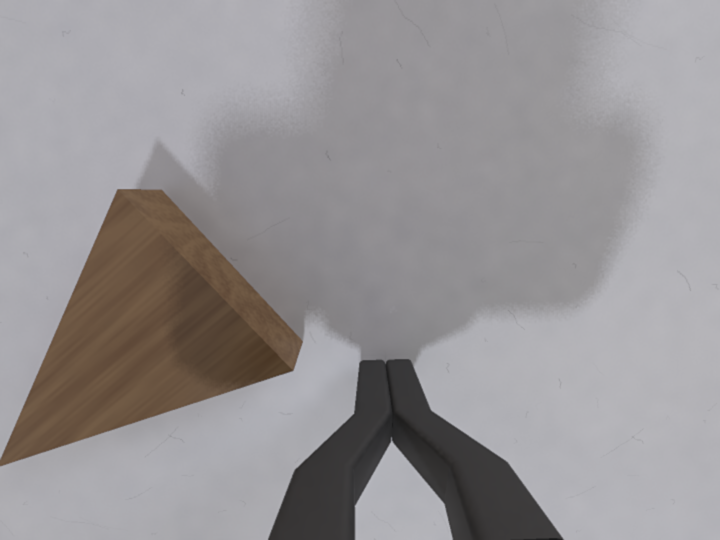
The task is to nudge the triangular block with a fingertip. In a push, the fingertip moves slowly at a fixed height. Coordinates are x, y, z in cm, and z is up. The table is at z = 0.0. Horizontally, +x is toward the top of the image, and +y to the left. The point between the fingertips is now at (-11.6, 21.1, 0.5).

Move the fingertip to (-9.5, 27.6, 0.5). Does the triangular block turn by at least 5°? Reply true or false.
true

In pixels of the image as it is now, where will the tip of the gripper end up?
(185, 320)

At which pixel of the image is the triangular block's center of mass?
(154, 338)

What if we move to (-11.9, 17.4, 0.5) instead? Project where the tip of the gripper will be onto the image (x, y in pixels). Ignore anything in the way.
(492, 382)
